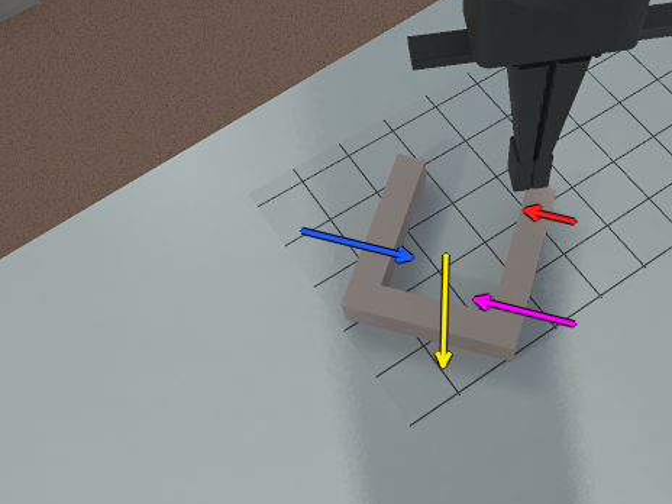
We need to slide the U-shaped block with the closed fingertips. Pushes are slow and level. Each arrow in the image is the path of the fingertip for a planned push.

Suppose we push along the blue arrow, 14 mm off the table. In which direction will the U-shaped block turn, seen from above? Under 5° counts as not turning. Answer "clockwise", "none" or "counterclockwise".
none
